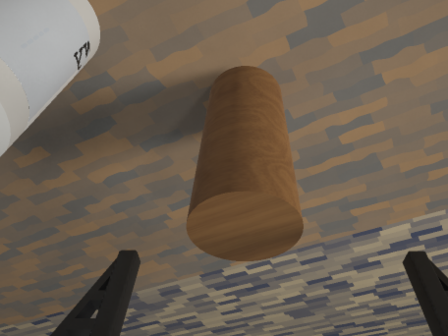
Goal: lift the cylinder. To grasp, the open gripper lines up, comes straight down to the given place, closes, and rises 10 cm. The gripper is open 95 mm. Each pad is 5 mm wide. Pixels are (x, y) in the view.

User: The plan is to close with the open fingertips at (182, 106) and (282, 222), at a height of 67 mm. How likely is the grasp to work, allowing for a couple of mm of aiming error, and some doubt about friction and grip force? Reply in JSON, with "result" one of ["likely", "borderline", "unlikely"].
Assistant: {"result": "likely"}
